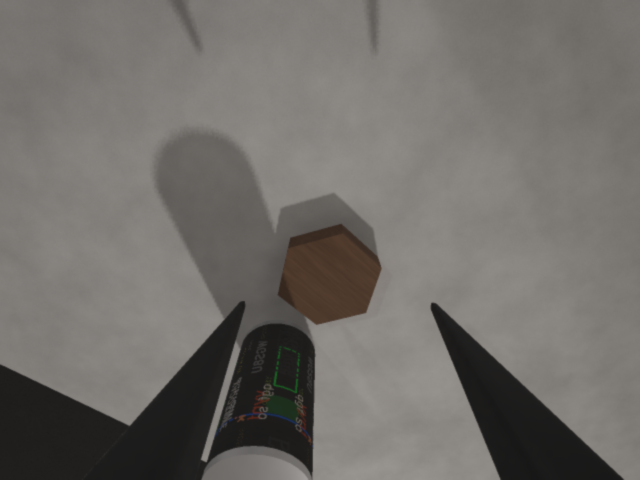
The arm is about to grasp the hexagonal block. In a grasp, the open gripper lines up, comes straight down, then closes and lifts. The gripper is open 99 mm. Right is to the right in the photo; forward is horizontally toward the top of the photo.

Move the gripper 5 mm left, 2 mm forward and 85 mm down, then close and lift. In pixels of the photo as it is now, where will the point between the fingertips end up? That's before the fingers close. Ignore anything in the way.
[325, 237]

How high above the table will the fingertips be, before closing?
9 mm

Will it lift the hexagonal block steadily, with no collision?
No.
